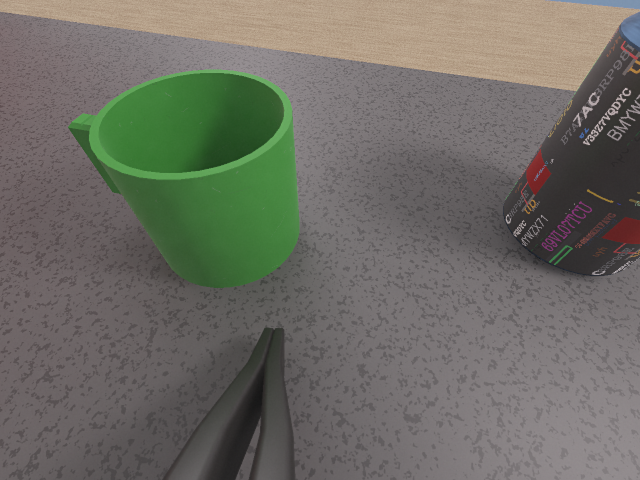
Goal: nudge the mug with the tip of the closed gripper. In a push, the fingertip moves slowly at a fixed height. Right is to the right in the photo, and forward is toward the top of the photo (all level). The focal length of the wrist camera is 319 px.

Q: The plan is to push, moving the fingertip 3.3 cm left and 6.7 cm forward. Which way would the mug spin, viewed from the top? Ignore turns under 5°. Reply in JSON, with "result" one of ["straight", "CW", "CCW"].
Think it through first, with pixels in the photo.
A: The push goes from (274, 348) to (228, 233).
In the photo, it goes mostly up.
The center of mass is at (210, 189). Projected to the push's height, it's at (220, 217).
The push's line passes through the center of mass.
Pushing up, through the center of mass, slides it with almost no turn.
Answer: {"result": "straight"}
